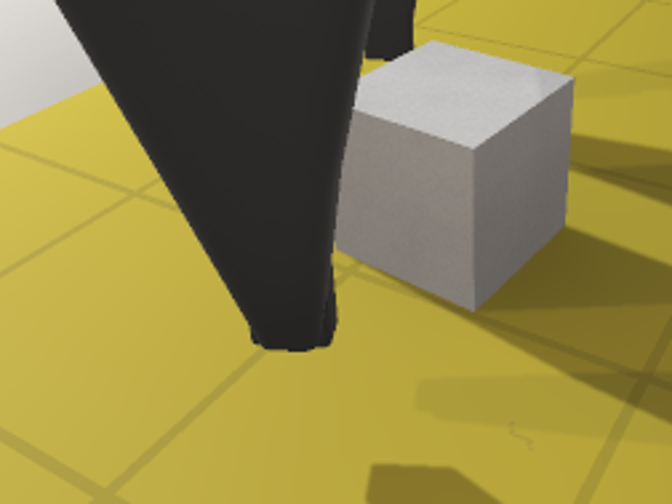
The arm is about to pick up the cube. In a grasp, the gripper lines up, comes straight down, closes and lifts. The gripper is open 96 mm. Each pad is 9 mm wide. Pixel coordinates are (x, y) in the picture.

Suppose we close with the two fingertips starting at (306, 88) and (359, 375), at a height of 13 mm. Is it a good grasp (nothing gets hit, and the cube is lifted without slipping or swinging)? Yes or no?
No
